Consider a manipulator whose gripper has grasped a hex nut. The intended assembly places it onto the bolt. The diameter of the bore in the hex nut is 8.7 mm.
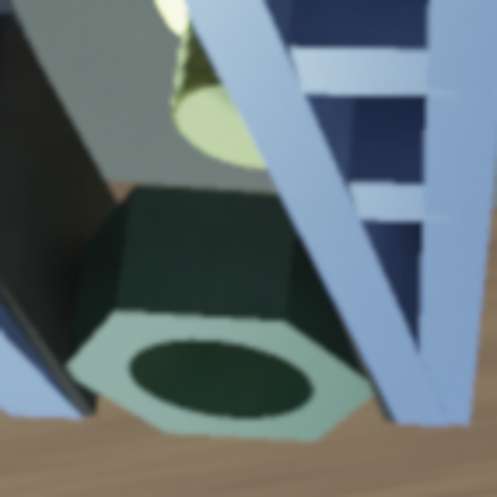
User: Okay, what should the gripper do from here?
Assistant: It's lined up and straight, so slide it straight on.
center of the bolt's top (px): (251, 128)
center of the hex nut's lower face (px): (237, 254)
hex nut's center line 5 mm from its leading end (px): (226, 346)
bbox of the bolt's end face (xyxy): [172, 83, 329, 170]
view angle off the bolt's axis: 58 degrees
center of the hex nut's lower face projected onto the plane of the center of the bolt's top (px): (252, 127)
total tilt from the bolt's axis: 0 degrees
